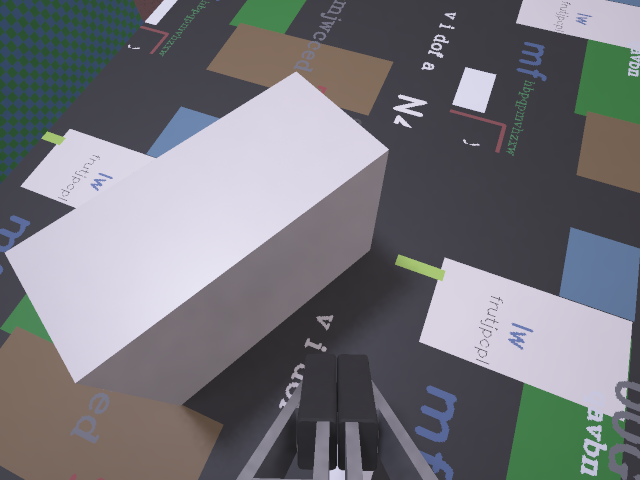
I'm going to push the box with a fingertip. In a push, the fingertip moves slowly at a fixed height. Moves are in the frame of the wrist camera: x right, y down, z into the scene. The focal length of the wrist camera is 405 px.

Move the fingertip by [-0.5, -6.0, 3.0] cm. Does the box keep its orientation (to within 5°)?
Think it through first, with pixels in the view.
The push goes from [336, 374] to [319, 195].
In the view, it goes mostly up.
The center of mass is at [234, 251]. Projected to the push's height, it's at [228, 240].
The push's line passes right of the center of mass.
Pushing up, right of the center of mass, turns it counterclockwise.
Answer: No.
